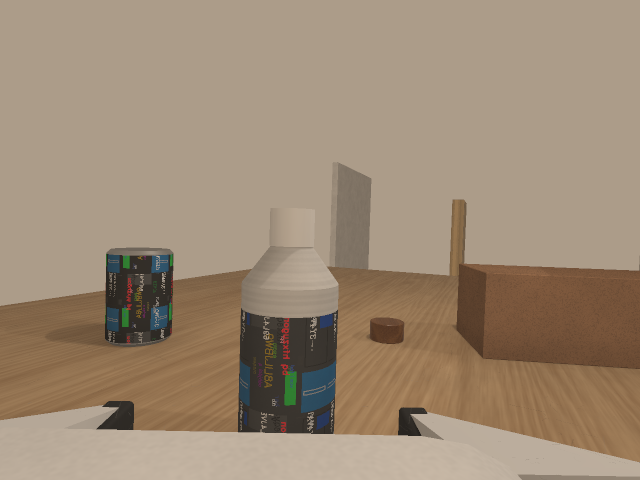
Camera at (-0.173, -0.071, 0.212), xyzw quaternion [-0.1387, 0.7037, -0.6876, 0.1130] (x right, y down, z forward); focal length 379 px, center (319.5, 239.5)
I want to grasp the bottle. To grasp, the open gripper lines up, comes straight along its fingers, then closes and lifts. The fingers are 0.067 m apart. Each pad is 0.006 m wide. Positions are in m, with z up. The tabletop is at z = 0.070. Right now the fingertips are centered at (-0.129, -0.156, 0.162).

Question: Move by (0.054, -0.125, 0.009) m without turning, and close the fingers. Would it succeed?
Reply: Yes.
